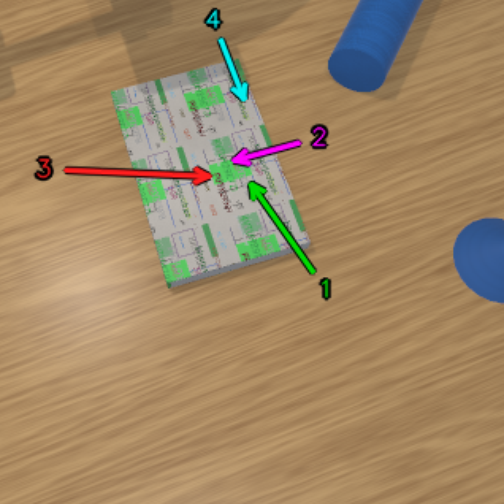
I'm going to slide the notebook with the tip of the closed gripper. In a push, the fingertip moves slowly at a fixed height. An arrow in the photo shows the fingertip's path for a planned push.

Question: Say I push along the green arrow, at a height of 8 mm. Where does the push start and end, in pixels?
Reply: From [312, 271] to [251, 184]

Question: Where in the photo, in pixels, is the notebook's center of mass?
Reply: [205, 167]

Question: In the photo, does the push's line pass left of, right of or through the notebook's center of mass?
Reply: Right of it

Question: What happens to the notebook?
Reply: It slides, and turns counterclockwise by about 10° (seen from above).
